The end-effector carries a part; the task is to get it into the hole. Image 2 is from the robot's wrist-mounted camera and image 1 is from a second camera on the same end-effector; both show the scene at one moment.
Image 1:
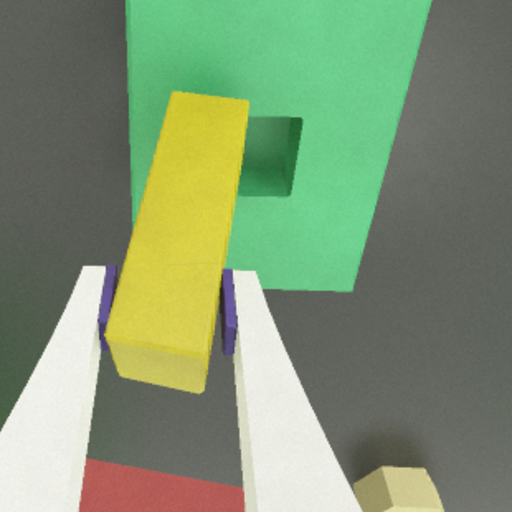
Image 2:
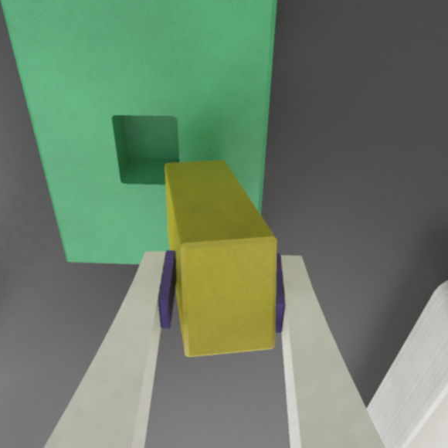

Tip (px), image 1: (209, 127)
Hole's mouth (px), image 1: (261, 158)
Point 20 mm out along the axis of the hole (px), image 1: (269, 196)
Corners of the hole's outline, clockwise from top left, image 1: (229, 115), (304, 117), (290, 197), (222, 195)
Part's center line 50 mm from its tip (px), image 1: (173, 292)
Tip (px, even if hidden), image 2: (196, 199)
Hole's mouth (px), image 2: (147, 151)
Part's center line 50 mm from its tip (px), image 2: (218, 264)
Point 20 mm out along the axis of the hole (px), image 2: (138, 188)
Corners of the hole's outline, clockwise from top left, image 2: (111, 114), (177, 116), (180, 185), (120, 183)
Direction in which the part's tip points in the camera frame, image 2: [-0.12, -0.27, 0.95]
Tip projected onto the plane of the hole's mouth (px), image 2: (197, 185)
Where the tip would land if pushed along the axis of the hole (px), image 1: (208, 115)
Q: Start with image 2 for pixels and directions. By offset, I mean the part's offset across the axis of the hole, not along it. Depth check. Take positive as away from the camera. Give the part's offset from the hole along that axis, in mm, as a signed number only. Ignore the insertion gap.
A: +10.9
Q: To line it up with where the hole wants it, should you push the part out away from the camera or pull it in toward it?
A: Pull in
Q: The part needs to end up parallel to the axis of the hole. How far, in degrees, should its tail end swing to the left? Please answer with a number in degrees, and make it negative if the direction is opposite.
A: +6
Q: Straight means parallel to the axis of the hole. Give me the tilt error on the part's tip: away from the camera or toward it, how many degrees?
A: Away from the camera, 23°
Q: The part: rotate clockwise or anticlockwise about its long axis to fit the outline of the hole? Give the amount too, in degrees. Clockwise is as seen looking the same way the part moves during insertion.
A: 0°
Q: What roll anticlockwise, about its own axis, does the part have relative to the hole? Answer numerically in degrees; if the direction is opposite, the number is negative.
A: 0
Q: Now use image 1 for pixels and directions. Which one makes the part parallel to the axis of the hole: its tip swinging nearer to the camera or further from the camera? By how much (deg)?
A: Further, 19°
